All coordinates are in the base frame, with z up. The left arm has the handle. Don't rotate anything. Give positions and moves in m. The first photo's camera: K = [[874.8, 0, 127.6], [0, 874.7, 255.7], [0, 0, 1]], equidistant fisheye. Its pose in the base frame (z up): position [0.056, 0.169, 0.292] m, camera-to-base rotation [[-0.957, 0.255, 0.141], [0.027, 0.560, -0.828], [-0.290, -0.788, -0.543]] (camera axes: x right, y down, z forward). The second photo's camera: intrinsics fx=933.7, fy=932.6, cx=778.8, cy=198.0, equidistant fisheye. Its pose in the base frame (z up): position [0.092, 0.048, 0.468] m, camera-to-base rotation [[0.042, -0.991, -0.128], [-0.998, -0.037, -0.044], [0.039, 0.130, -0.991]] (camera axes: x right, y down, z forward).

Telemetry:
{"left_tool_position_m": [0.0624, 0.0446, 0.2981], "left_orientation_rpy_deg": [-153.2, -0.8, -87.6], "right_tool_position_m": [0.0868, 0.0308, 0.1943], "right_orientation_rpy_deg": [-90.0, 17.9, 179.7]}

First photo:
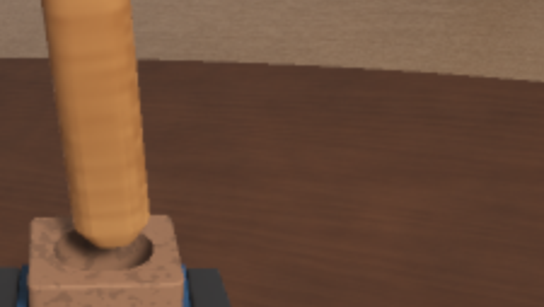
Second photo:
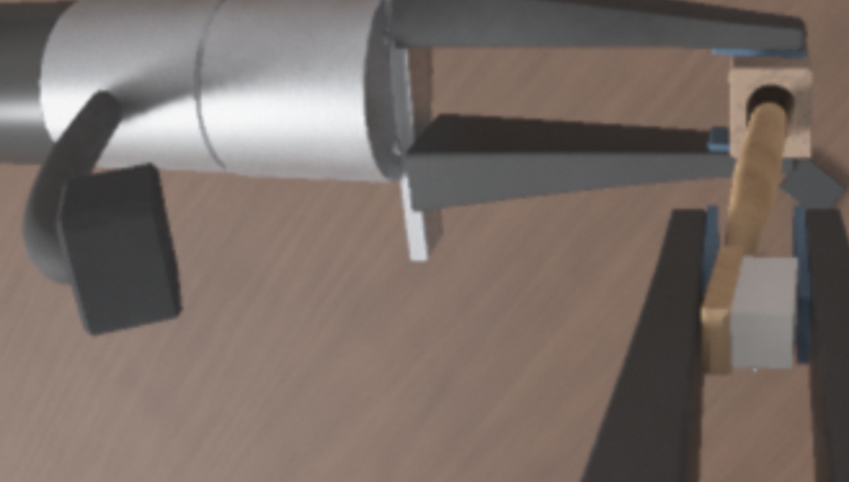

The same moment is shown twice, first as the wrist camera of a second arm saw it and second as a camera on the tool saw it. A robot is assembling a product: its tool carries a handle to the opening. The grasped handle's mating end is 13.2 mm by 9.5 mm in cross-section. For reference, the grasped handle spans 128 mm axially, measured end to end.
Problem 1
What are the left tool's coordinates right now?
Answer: [0.0624, 0.0446, 0.2981]
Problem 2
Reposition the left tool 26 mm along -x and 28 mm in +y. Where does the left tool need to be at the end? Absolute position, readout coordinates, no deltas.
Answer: [0.0364, 0.0726, 0.2981]
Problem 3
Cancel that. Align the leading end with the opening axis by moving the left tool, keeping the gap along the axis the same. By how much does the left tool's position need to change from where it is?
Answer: [0.0016, -0.0002, 0.0005]
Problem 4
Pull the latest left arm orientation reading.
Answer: [-153.2, -0.8, -87.6]
